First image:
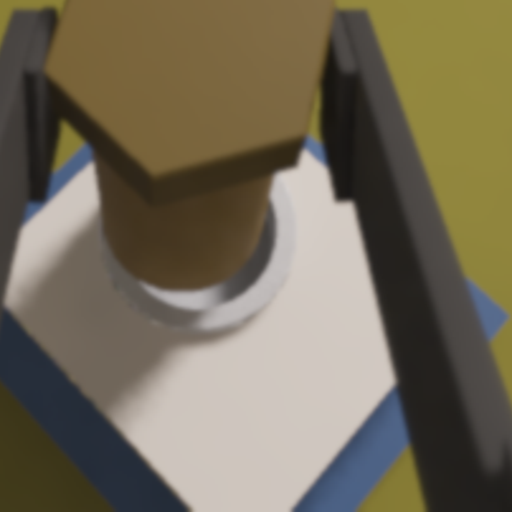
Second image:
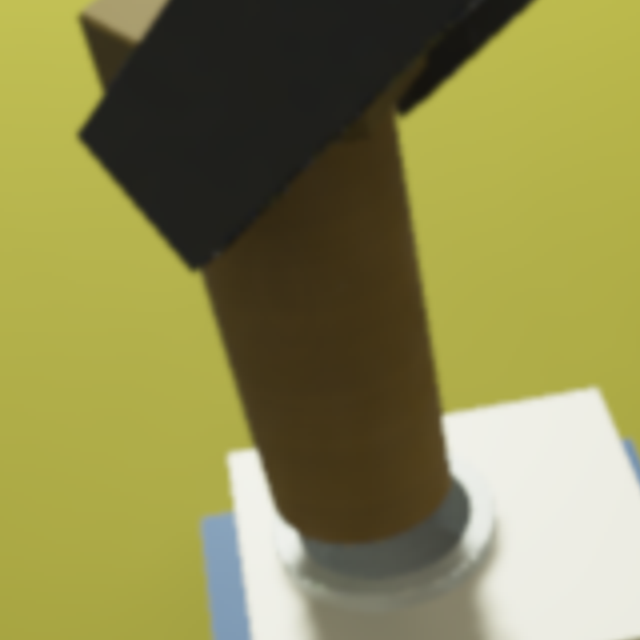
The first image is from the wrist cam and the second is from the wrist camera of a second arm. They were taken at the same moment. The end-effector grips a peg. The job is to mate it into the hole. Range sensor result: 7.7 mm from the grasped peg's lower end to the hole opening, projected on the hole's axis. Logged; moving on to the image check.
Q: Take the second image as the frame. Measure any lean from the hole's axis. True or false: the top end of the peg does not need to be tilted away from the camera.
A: True

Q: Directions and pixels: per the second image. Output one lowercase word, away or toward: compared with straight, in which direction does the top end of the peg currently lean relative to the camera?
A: away

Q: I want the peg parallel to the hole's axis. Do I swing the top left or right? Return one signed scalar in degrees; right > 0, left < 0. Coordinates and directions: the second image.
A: 1

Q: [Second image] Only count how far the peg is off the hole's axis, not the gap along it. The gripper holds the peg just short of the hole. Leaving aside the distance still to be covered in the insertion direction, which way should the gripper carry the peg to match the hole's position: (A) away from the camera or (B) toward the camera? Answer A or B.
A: A

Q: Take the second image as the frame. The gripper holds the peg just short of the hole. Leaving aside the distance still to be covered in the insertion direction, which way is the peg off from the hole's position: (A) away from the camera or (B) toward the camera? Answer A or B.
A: B
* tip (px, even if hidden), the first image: (181, 212)
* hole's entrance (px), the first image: (198, 226)
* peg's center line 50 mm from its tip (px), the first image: (187, 109)
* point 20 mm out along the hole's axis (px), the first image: (199, 197)
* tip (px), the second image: (363, 489)
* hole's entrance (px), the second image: (384, 513)
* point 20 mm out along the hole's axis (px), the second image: (366, 419)
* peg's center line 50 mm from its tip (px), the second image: (296, 197)
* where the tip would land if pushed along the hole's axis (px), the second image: (370, 523)
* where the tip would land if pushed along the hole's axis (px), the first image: (181, 223)
